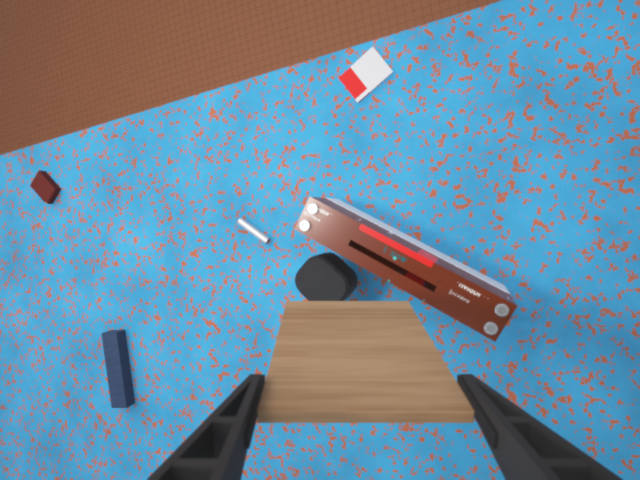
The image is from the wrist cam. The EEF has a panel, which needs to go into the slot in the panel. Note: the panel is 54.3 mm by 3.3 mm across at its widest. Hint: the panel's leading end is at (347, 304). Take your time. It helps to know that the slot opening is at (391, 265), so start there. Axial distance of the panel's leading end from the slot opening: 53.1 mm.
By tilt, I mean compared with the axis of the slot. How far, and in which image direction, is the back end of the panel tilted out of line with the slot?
18° to the right

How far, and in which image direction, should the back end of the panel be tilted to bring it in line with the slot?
18° to the left

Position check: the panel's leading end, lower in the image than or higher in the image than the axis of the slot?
Lower

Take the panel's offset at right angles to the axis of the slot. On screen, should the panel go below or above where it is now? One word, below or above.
above

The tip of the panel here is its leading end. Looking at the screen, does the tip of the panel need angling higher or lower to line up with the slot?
Lower

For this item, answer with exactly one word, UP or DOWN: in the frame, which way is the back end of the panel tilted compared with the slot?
DOWN

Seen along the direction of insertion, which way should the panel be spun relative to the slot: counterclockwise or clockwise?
It should be spun clockwise.

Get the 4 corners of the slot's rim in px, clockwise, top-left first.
(350, 239), (437, 286), (433, 292), (347, 245)

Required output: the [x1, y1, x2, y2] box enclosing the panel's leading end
[286, 300, 408, 307]

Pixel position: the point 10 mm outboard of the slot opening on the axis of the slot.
(388, 267)

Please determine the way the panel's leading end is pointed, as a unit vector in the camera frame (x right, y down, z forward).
[0.00, -0.19, 0.98]

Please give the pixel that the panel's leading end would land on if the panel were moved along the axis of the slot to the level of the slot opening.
(371, 284)

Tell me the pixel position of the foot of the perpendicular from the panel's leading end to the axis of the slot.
(372, 280)
